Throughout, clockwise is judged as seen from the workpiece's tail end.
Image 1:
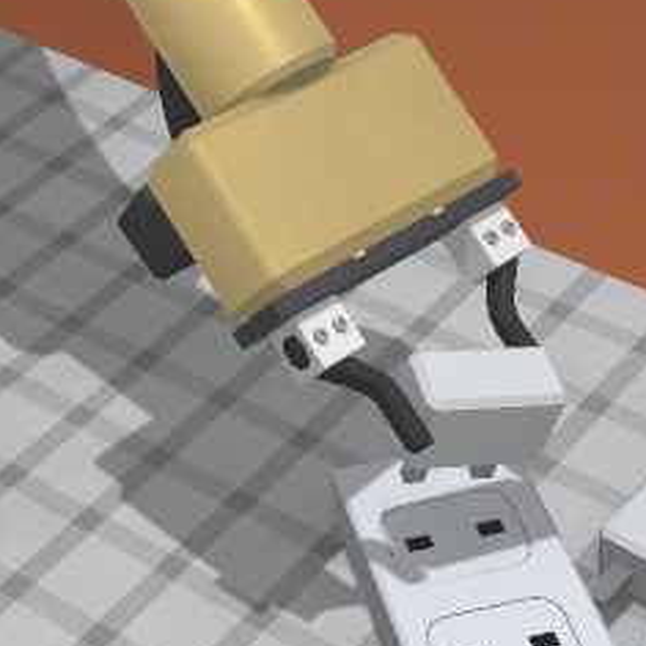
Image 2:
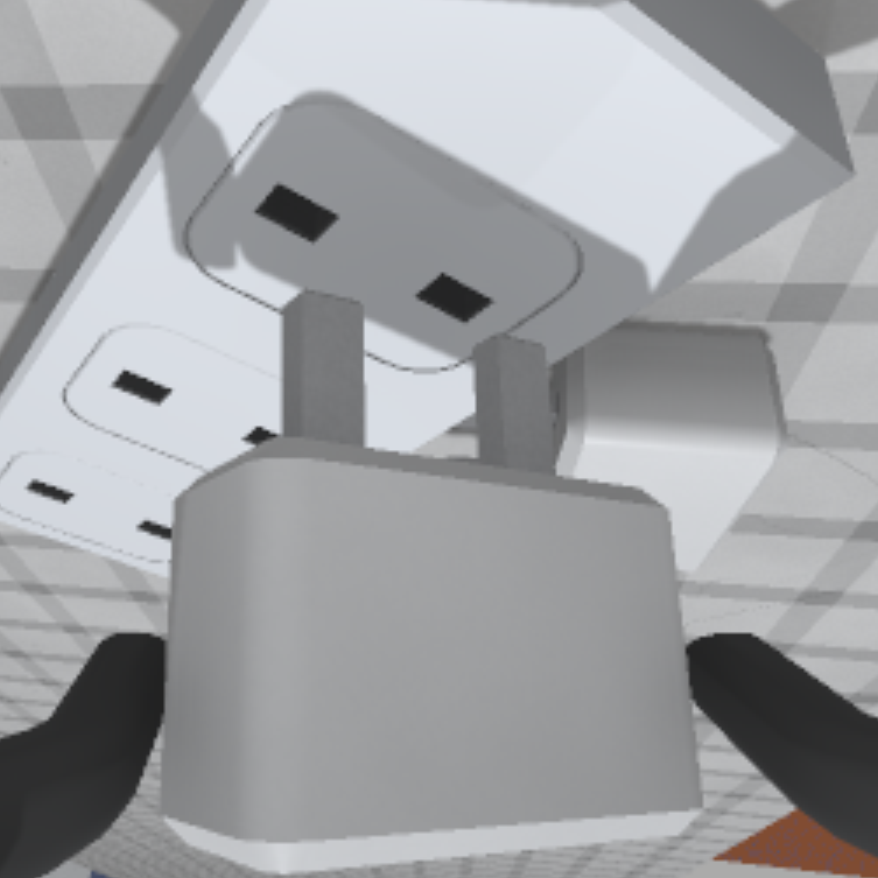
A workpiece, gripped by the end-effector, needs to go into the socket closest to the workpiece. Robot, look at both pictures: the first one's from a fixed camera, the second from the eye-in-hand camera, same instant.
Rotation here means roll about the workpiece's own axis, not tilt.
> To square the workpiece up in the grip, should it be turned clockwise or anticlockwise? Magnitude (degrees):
anticlockwise, 29 degrees
